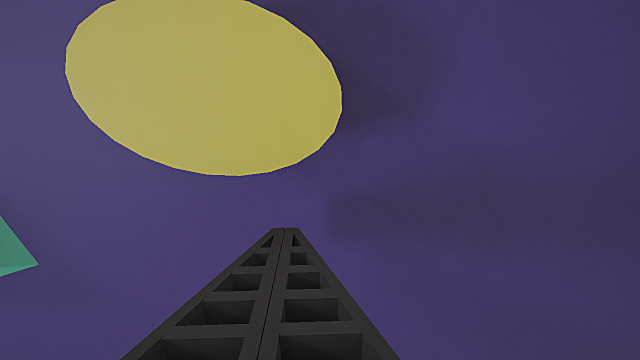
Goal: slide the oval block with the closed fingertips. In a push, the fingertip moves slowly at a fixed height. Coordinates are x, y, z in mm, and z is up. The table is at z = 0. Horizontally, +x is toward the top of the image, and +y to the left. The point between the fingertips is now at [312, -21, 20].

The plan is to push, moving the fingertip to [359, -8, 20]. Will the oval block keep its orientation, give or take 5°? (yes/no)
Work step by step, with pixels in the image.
The push goes from [286, 249] to [235, 119].
In the image, it goes mostly up.
The center of mass is at [227, 85].
The push's line passes through the center of mass.
Pushing up, through the center of mass, slides it with almost no turn.
Answer: yes

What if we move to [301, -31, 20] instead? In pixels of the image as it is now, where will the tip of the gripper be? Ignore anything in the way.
[314, 274]
